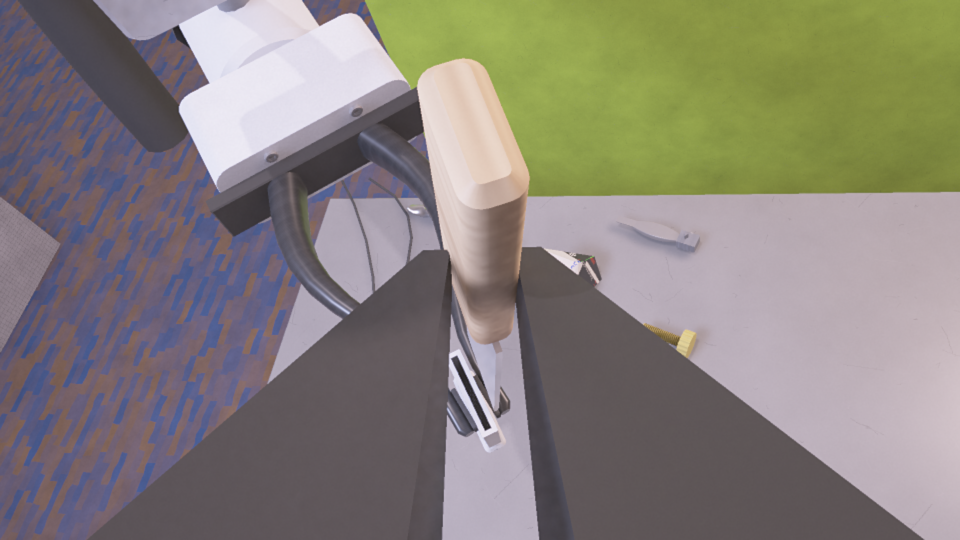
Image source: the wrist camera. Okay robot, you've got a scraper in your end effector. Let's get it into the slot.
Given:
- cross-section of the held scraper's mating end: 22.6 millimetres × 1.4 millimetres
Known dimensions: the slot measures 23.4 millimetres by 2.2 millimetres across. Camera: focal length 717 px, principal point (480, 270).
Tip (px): (483, 376)
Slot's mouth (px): (470, 392)
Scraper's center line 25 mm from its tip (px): (482, 356)
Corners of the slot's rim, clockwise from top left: (450, 358), (457, 354), (491, 428), (484, 431)
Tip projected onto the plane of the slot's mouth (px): (483, 376)
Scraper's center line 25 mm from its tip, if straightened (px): (478, 360)
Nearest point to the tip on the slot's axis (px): (470, 392)

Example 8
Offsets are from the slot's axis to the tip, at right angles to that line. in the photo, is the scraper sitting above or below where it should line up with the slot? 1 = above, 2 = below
1

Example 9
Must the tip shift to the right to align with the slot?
No

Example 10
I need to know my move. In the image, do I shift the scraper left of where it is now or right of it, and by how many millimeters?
Left of it, 3.6 mm

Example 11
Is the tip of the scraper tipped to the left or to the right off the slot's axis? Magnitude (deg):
2° left

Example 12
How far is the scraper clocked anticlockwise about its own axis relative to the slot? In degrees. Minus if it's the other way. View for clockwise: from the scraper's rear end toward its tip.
-6

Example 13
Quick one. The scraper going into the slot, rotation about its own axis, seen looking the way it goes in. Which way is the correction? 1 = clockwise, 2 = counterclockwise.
2

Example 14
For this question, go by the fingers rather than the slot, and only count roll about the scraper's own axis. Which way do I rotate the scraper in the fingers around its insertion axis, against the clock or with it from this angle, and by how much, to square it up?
With the clock, 18°

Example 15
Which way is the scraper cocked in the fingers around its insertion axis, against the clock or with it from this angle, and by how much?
Against the clock, 18°

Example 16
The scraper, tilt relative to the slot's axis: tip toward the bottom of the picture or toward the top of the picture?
Down

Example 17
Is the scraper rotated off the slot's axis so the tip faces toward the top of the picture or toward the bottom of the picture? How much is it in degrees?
2° down
